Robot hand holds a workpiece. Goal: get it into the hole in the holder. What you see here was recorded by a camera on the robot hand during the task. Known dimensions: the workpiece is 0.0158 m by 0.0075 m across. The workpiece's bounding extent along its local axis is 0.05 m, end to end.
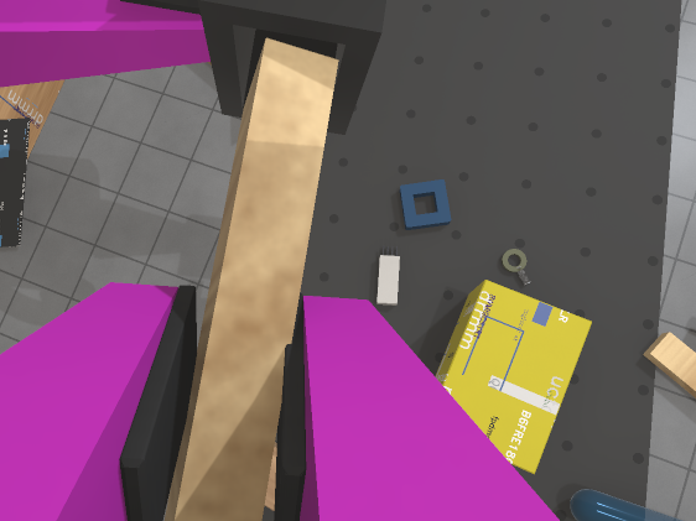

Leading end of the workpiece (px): (286, 85)
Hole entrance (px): (286, 81)
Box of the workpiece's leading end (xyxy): [243, 36, 338, 123]
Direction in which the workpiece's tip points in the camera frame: [0.16, -0.98, 0.15]
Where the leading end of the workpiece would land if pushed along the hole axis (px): (288, 72)
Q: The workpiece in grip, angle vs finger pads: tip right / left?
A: Right
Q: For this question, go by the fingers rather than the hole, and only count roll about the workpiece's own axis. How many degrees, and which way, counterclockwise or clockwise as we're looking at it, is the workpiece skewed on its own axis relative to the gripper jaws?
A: 10 degrees clockwise
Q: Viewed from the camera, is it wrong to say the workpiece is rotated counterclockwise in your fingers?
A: Yes
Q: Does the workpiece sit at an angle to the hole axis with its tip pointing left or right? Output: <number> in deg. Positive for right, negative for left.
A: 1
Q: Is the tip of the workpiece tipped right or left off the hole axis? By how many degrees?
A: Right, 1°
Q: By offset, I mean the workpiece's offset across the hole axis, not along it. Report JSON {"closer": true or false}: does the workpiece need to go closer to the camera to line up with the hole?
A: {"closer": false}
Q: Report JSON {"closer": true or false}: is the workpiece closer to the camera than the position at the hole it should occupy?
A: {"closer": true}
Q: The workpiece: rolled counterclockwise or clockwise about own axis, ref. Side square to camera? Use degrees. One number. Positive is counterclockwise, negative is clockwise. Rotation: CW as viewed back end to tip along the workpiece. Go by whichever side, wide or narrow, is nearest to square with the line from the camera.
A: -7
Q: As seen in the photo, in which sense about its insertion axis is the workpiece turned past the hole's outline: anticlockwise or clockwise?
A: clockwise
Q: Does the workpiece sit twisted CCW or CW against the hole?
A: It sits twisted 10° CW.
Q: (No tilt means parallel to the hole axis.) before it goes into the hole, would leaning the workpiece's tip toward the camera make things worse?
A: no
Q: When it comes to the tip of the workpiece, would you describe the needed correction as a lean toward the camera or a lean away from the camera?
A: Toward
